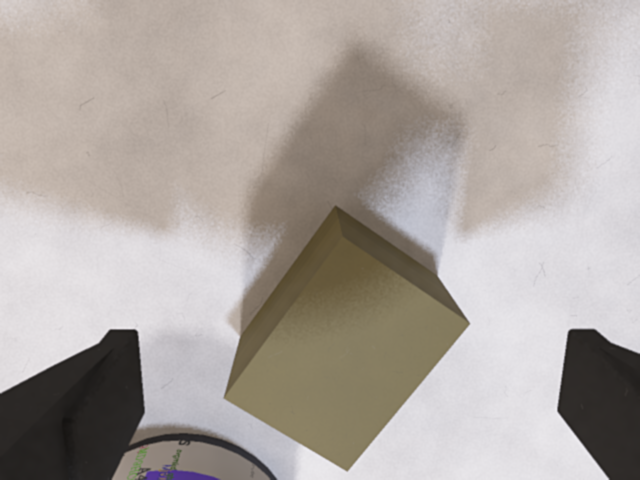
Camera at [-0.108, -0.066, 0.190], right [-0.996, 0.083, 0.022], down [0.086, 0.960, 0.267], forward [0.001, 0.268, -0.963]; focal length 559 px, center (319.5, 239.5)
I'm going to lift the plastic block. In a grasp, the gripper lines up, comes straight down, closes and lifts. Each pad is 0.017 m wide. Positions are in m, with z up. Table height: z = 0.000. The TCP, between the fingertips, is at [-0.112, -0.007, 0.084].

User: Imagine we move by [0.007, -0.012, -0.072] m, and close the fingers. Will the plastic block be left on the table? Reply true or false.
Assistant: true

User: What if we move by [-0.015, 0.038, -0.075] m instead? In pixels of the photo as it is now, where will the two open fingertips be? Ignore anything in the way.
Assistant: [262, 360] and [509, 360]

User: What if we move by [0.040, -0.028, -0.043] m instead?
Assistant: [24, 214] and [352, 215]
